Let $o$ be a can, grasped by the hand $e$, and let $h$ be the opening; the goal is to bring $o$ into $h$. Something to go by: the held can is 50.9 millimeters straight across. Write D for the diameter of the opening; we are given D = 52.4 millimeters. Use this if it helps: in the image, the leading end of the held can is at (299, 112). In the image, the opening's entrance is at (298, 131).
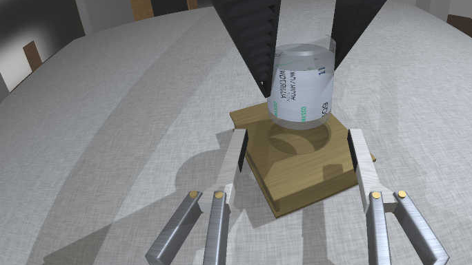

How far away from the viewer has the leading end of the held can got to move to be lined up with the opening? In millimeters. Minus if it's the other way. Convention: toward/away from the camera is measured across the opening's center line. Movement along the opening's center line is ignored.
0
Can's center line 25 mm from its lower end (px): (299, 85)
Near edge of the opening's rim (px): (298, 152)
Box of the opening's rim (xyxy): [268, 114, 328, 152]
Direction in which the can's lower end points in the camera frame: [0.03, 0.75, 0.66]
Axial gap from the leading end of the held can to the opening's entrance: 21 mm
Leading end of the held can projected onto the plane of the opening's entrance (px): (299, 131)
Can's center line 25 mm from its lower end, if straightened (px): (299, 85)
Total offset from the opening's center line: 1 mm
